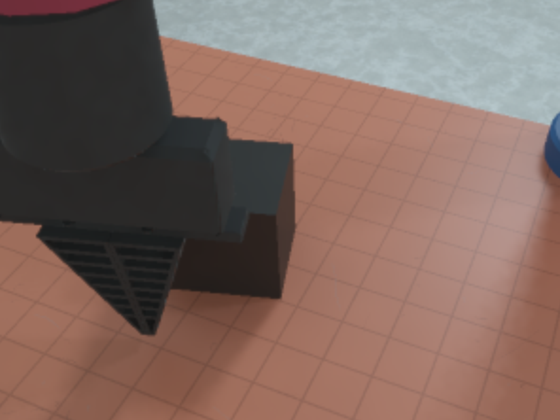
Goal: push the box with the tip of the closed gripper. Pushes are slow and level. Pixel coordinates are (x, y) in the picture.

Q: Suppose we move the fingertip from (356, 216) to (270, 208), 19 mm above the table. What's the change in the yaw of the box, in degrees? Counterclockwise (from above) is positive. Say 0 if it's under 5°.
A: 25
